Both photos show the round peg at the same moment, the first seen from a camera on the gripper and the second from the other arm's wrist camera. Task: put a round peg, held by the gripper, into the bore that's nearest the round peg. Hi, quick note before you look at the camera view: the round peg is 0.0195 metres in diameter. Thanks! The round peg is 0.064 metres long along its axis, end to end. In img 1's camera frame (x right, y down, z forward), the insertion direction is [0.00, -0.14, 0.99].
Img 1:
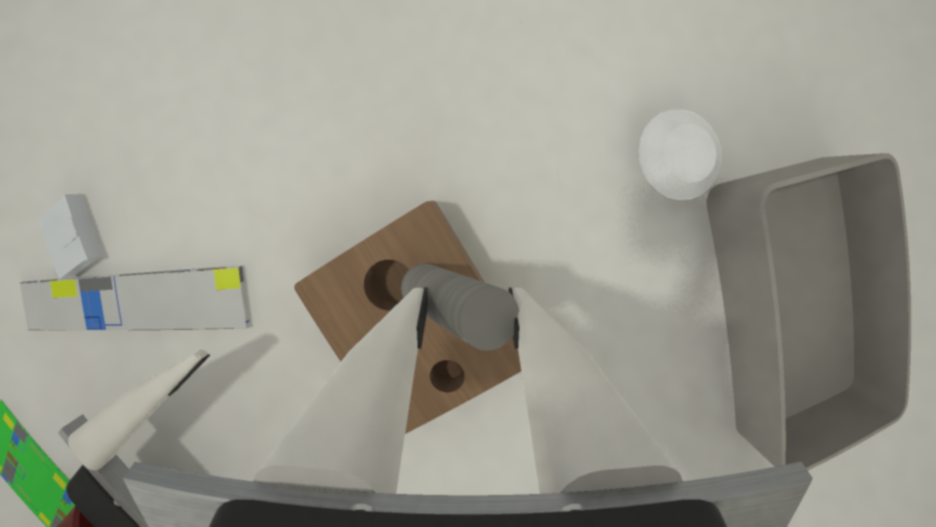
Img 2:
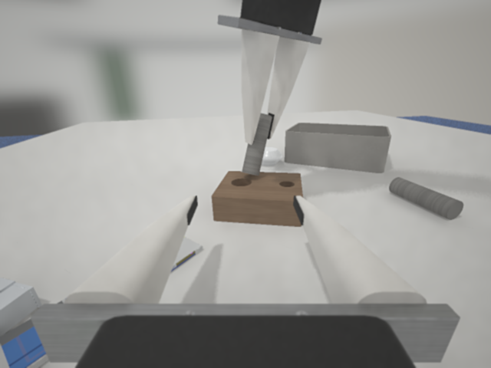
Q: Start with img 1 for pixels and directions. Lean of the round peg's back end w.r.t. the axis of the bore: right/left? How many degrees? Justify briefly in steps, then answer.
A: Tip at [423, 287]
50 mm back along its center line: [471, 310]
If it were straight, that would be at [410, 315]
The difference has a component of 60.8 px right
At about 3.13 px/mm, that's 60.8 / 3.13 = 19.4 mm
Its back end leans asin(19.4 / 50) = 23° that way, so its tip points left
So: right, 23°
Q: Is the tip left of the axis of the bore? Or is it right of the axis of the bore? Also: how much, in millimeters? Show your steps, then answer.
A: Tip at [423, 287], bore at [389, 285]
Gap along the axis ≈ 4.9 mm
Pushed straight in, it lands at [424, 284]
Its miss has a component of 35.9 px right
Scale that way ≈ 2.33 px/mm
Offset = 35.9 / 2.33 = 15.4 mm
So: right, 15.4 mm
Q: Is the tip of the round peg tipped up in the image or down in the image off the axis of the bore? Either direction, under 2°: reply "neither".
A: neither
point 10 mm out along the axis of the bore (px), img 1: [385, 289]
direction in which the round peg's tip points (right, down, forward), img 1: [-0.39, -0.10, 0.92]
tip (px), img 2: [250, 173]
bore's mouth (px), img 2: [241, 182]
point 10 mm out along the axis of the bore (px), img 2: [241, 173]
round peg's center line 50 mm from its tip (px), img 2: [260, 128]
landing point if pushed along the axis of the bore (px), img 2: [250, 177]
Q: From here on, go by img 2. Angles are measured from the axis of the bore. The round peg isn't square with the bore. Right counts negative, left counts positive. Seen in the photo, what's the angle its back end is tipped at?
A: -14°
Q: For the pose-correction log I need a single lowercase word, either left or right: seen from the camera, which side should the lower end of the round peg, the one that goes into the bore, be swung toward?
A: right
